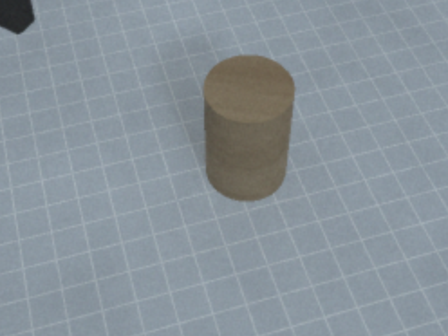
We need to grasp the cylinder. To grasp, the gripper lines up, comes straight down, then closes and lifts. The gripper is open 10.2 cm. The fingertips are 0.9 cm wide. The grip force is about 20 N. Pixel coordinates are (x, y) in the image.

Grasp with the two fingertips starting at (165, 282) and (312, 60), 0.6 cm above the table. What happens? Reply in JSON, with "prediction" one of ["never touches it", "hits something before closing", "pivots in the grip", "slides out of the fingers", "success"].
{"prediction": "success"}
